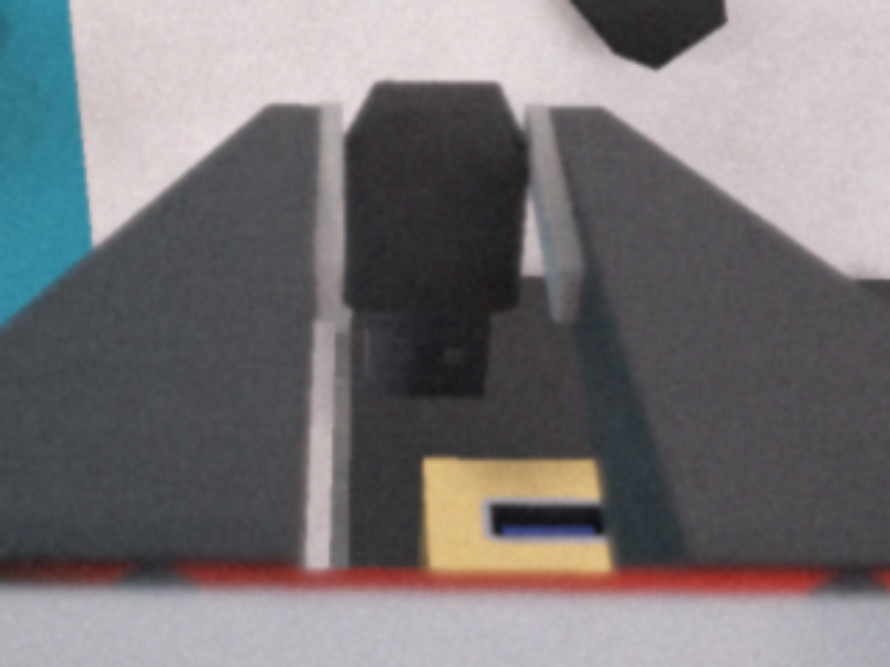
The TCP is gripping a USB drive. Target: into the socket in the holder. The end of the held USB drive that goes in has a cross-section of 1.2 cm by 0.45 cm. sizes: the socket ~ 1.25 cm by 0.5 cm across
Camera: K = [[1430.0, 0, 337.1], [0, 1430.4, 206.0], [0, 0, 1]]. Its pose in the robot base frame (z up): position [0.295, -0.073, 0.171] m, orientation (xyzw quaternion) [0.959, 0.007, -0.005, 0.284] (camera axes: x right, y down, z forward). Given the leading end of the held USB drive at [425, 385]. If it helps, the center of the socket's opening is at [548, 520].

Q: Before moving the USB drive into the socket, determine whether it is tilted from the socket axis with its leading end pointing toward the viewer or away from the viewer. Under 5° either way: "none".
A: none
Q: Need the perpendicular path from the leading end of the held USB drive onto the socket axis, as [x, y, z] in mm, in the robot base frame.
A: [13.6, 0.2, 2.6]
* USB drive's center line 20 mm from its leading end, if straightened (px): [432, 222]
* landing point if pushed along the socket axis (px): [420, 501]
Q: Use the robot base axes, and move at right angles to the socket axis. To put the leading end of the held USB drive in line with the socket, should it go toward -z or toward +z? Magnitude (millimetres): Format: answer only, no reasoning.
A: 2.6 mm +z
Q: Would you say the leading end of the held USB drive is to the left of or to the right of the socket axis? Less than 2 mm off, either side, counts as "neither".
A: left
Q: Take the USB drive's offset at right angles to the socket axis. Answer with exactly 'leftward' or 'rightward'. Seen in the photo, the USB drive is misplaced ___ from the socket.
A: leftward
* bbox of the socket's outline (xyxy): [488, 503, 610, 538]
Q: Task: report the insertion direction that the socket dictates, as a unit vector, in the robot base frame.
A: [0.01, -1.00, 0.00]
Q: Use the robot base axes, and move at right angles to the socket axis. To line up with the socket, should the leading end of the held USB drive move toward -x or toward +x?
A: +x
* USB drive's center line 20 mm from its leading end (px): [432, 222]
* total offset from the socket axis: 13.8 mm
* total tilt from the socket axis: 0°
